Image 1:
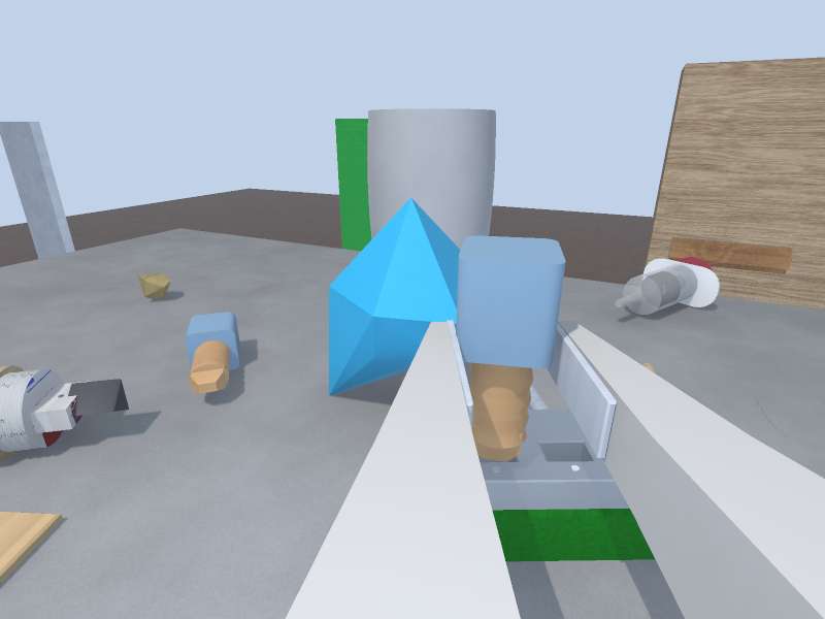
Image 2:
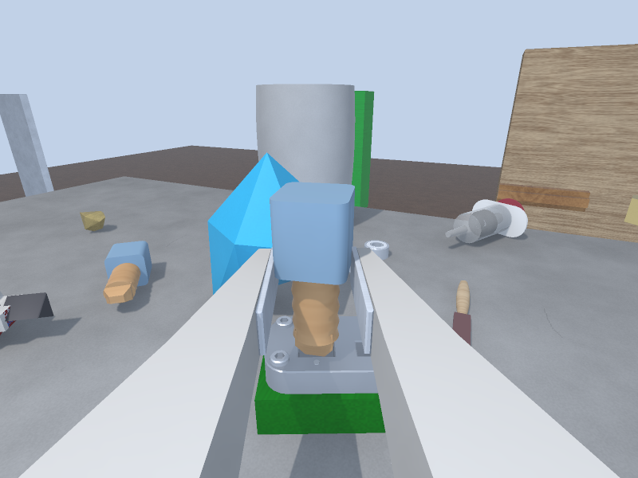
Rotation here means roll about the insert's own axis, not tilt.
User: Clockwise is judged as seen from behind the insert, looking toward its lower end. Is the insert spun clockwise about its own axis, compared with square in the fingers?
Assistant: yes
